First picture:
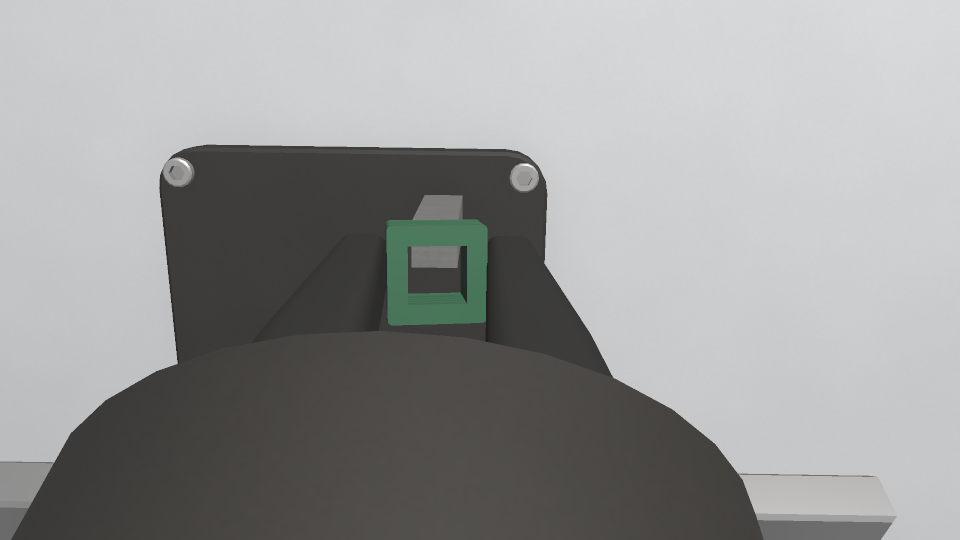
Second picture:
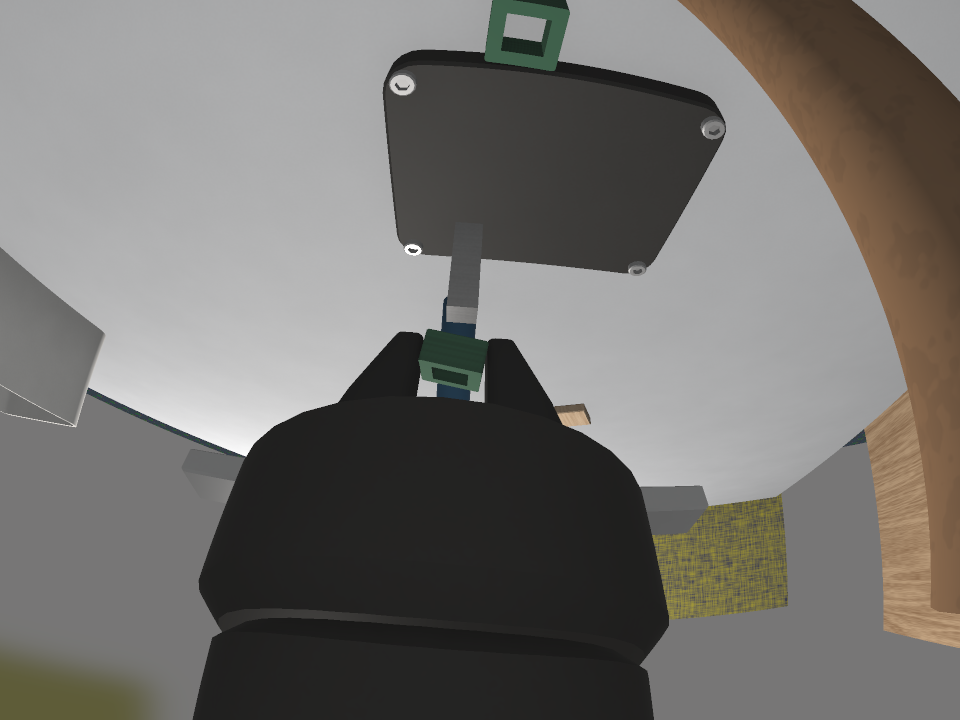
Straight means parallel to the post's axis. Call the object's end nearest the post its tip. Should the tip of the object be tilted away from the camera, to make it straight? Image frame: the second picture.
Yes

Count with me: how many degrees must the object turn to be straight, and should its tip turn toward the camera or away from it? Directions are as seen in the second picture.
5.3 degrees, away from the camera.

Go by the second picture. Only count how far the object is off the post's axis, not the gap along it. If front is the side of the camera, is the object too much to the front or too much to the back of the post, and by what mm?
Too much to the front, 1.1 mm.

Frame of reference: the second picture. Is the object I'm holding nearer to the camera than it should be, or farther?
It's nearer than it should be.

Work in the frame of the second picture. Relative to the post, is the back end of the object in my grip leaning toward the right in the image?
No

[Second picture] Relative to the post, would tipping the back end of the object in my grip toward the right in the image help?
Yes

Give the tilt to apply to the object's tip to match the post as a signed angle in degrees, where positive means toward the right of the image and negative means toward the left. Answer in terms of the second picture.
-8.8°
